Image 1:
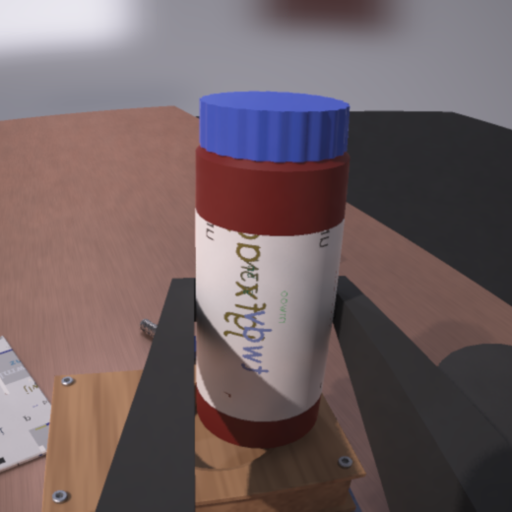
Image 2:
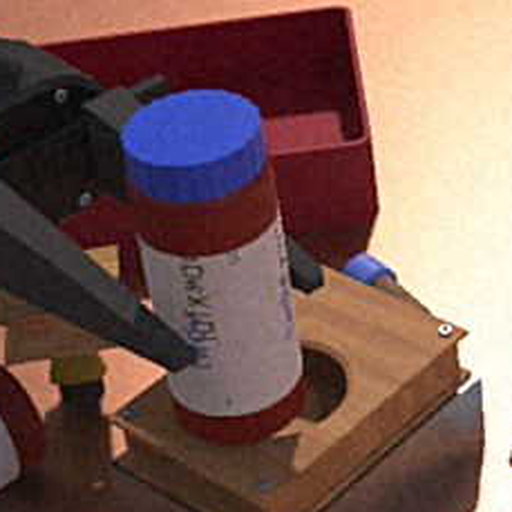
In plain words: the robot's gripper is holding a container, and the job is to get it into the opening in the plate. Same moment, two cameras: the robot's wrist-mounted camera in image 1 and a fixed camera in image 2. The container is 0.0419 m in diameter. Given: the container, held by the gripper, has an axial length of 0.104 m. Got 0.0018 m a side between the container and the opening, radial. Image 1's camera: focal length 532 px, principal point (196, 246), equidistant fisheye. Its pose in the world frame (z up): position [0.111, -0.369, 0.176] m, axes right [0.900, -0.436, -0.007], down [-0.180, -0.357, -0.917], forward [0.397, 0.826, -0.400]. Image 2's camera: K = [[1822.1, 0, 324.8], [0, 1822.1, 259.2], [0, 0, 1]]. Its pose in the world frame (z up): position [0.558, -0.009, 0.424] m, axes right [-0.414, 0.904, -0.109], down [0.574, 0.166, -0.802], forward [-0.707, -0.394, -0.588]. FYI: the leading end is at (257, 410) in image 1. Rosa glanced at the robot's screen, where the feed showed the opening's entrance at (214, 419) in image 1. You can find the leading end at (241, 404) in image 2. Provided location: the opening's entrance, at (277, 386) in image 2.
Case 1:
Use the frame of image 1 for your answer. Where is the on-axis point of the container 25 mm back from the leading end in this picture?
(261, 351)
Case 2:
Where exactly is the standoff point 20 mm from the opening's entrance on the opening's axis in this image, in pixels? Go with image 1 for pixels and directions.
(214, 373)
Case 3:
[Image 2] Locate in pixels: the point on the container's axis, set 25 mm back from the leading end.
(230, 342)
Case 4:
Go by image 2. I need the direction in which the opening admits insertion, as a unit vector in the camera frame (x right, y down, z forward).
[0.11, 0.80, 0.59]
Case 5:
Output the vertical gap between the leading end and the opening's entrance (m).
0.003
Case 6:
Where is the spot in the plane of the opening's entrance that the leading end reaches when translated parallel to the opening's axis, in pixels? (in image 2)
(242, 410)
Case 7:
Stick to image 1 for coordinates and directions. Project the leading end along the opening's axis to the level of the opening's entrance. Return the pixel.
(256, 416)
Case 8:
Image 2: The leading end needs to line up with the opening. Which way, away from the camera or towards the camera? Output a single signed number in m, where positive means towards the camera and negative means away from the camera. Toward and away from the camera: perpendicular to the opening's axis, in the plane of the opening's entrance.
-0.009
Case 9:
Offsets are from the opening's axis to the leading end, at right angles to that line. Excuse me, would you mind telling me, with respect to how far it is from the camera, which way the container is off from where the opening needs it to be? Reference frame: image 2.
Too near the camera
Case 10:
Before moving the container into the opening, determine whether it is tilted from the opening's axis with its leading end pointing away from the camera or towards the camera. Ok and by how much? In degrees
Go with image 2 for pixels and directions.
0°
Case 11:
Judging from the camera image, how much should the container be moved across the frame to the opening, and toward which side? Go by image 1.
15 mm toward the left
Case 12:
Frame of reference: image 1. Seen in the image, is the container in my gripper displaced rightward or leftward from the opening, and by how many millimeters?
Rightward, 15 mm
